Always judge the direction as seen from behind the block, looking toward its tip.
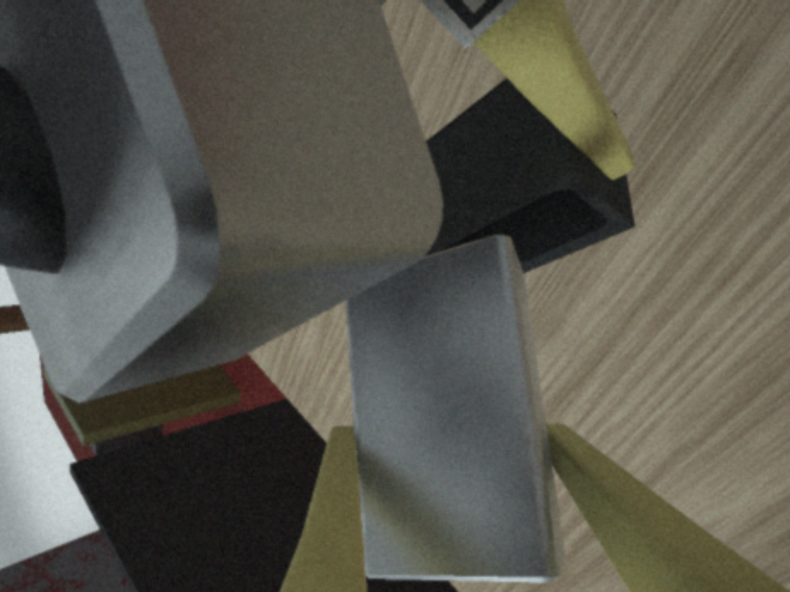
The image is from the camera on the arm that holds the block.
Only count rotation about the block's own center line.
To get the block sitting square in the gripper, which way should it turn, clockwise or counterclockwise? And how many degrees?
clockwise, 27.9°

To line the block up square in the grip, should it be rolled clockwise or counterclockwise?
clockwise
